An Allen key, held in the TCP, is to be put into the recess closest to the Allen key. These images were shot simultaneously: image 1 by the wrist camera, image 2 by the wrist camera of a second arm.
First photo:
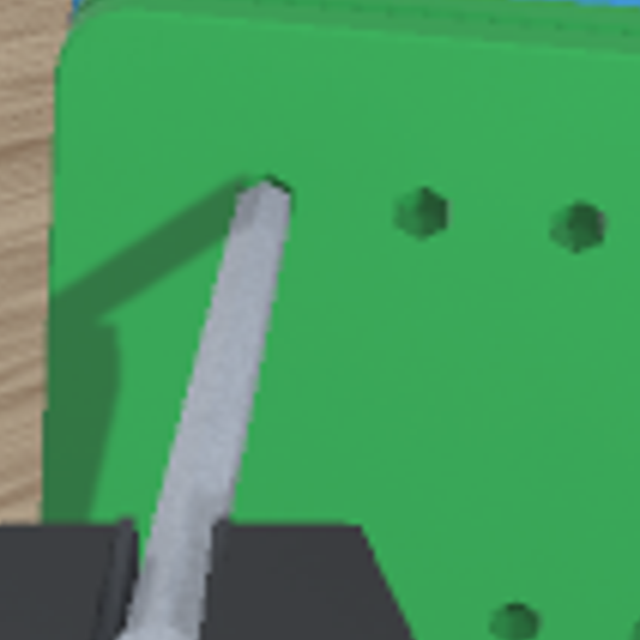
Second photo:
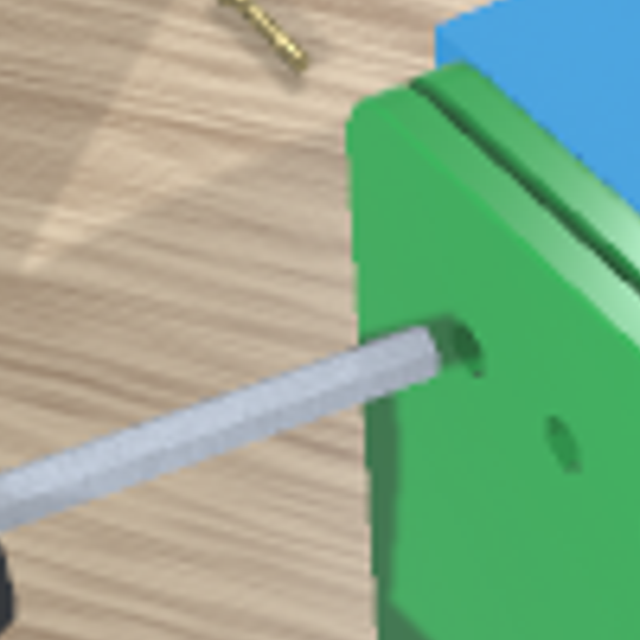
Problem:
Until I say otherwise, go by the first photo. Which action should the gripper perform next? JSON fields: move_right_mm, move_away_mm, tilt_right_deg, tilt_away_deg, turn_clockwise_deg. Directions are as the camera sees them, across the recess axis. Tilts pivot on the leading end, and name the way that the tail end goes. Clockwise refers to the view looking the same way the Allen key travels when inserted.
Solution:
{"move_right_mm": 0.0, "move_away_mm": 1.9, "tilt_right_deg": 3, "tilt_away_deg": 4, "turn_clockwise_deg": 5}
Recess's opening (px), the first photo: [265, 200]
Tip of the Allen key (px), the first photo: [264, 205]
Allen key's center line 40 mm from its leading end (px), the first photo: [169, 620]
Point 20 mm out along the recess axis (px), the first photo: [241, 378]
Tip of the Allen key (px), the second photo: [427, 350]
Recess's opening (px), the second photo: [468, 349]
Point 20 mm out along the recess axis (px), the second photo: [227, 460]
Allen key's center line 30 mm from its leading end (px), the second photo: [41, 487]
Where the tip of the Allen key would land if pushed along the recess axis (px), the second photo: [468, 331]
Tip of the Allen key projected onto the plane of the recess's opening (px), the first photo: [268, 178]
